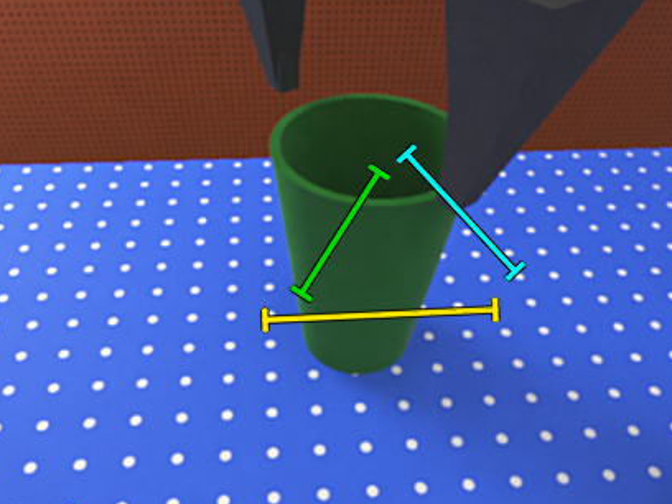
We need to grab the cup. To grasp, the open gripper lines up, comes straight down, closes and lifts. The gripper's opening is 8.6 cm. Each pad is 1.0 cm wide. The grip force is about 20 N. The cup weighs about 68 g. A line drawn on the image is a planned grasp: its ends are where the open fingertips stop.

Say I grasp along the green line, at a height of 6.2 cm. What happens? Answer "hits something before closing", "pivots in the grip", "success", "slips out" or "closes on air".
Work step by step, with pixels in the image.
Open fingertips: [301, 293] and [378, 172]
Way in: clear.
The fingers overlap it by 4.1 cm from their tips.
Width at the pads: 6.8 cm
Once gripped, the pads press on it head-on.
Weight: about 68 g
Center of mass: [362, 255], 1.0 cm horizontally from the middle of where it's gripped
The pads can hold that.
Answer: success
